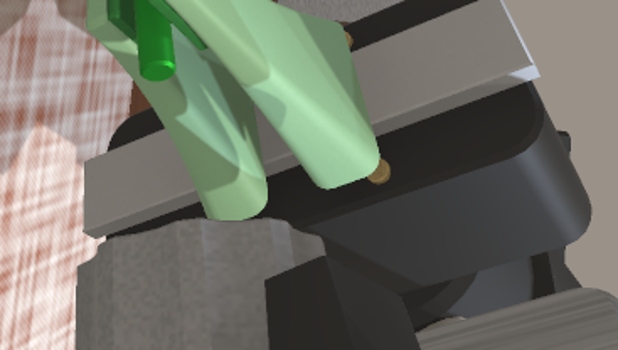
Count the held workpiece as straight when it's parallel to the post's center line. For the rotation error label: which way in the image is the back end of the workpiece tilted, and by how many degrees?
Left, 2°

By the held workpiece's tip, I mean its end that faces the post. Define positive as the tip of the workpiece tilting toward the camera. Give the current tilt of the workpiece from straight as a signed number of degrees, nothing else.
2

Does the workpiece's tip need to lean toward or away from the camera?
It needs to lean away from the camera.

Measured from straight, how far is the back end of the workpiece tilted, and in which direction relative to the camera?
2°, away from the camera

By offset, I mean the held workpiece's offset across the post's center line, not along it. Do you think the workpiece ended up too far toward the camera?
No

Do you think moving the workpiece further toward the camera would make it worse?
No

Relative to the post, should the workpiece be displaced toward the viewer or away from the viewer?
Toward the viewer

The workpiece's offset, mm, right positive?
3 mm
